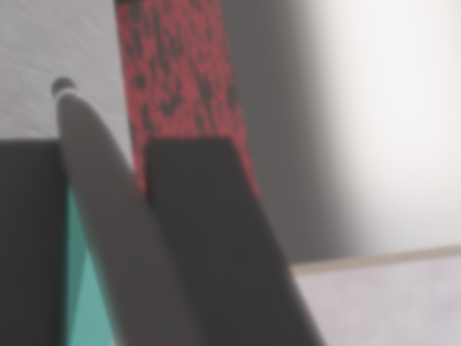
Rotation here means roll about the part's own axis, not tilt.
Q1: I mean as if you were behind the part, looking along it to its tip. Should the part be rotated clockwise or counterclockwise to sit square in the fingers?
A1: clockwise
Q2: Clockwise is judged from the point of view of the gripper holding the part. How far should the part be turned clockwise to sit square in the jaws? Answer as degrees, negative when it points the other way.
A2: 14.0
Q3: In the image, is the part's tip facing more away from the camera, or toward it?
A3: away
